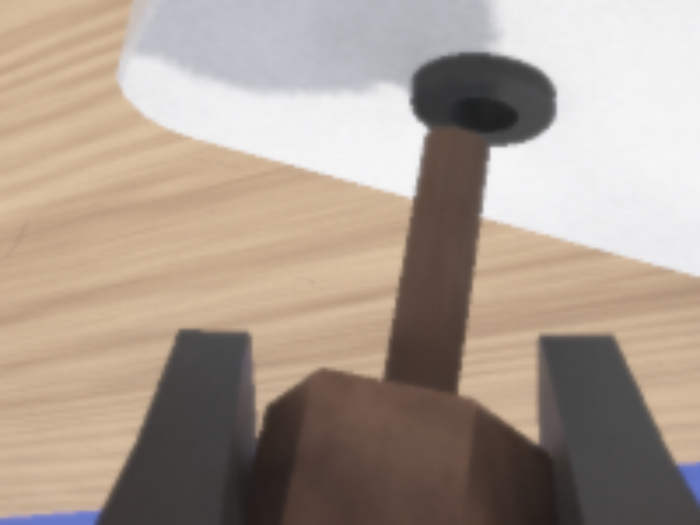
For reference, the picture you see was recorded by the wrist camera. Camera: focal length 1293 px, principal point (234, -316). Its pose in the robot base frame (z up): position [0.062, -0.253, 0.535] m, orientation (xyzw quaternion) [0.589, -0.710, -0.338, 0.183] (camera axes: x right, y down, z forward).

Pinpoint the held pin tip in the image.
(457, 144)

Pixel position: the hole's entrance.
(482, 115)

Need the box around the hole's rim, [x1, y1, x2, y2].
[446, 97, 518, 132]

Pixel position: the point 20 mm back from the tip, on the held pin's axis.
(407, 469)

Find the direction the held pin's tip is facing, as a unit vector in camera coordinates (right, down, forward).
[0.26, -0.69, 0.68]

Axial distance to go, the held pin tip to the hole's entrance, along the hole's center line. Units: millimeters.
2.2 mm

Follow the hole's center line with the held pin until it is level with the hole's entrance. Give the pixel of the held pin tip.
(457, 114)

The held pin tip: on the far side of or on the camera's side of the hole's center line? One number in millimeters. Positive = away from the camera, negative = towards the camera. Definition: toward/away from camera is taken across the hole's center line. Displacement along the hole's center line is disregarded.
0.1

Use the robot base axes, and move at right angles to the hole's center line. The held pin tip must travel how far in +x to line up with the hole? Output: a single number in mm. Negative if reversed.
-0.1

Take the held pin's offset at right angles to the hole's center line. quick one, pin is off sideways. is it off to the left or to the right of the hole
to the left

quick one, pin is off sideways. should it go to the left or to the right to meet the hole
to the right

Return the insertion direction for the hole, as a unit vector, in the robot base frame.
[0.00, 0.00, -1.00]

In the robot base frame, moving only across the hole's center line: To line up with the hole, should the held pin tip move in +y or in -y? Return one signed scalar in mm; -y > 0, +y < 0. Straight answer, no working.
1.7

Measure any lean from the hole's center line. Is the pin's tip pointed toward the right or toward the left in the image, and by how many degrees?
Toward the right, 7°

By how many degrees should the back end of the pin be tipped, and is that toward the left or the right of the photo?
7°, toward the right.

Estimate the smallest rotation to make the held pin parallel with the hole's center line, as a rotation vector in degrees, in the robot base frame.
[7, -1, 0]

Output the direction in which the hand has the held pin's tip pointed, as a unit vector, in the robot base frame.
[-0.02, -0.12, -0.99]
